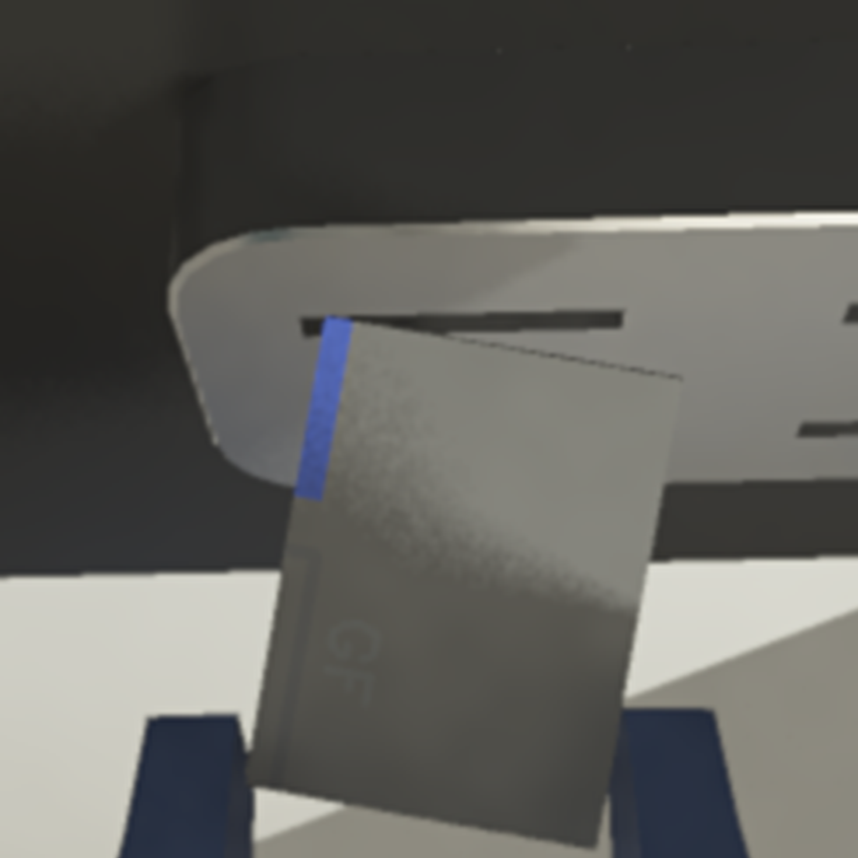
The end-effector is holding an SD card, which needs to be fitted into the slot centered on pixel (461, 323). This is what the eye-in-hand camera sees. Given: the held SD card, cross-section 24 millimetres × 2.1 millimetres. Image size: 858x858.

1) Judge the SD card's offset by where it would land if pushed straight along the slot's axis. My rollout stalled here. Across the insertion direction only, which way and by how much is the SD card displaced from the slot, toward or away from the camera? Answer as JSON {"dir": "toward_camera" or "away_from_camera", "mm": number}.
{"dir": "toward_camera", "mm": 15}
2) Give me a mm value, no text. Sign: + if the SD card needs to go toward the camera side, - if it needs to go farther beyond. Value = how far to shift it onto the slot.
-15
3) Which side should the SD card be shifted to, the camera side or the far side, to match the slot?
The far side, 15 mm.
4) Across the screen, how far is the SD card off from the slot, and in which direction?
3 mm to the right
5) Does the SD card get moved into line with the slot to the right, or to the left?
left
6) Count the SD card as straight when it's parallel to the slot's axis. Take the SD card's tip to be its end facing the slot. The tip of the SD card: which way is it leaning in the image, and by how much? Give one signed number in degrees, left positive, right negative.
-12°
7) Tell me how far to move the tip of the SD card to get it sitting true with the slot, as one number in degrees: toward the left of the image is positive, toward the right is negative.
12°
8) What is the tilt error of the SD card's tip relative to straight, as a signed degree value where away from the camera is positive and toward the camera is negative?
-22°
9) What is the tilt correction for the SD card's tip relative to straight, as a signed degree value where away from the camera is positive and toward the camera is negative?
+22°
